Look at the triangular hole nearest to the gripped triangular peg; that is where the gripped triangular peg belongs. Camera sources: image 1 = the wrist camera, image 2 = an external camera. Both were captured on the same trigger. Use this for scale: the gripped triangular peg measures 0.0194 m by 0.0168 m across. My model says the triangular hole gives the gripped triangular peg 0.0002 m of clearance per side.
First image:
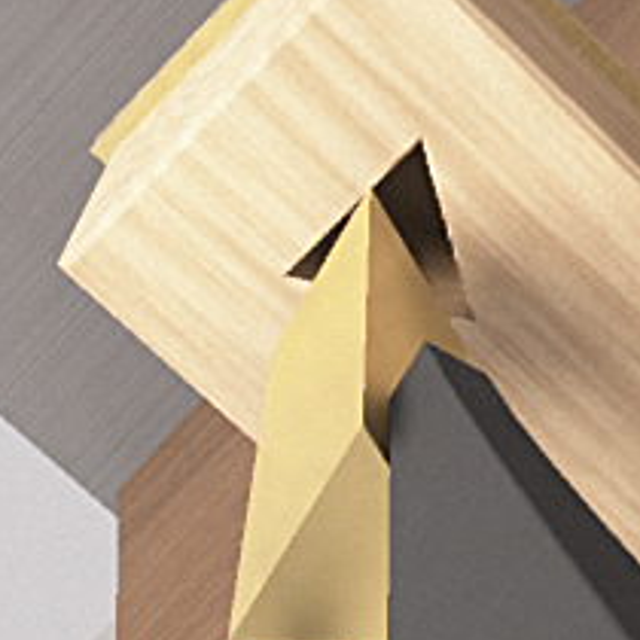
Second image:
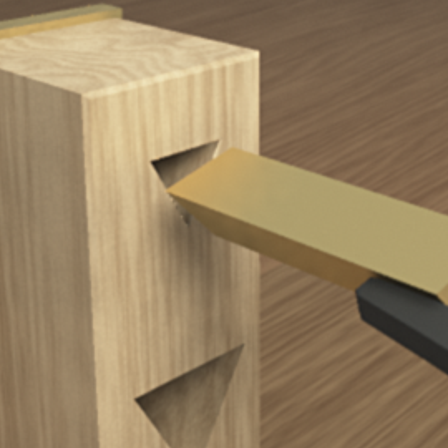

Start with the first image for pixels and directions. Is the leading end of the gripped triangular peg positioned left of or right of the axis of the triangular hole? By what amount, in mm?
left, 2.3 mm

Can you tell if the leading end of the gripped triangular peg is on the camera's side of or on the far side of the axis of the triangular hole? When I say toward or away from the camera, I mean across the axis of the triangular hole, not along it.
far side

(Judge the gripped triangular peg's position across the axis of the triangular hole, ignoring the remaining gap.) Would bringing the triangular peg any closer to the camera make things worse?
No

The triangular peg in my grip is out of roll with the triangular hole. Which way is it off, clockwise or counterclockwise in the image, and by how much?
Counterclockwise, by 14°.

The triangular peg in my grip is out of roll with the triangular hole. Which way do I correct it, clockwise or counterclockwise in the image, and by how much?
Clockwise, by 14°.
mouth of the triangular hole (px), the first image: (393, 246)
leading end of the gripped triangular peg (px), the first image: (369, 296)
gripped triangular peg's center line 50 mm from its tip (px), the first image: (364, 485)
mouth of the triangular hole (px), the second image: (187, 175)
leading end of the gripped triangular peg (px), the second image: (204, 191)
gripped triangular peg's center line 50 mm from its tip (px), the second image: (395, 261)
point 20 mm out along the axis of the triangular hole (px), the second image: (252, 199)
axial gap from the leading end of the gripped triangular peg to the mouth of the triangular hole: 9.3 mm
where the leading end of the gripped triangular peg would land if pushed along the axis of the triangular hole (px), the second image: (175, 180)
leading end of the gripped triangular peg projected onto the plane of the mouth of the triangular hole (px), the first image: (370, 270)
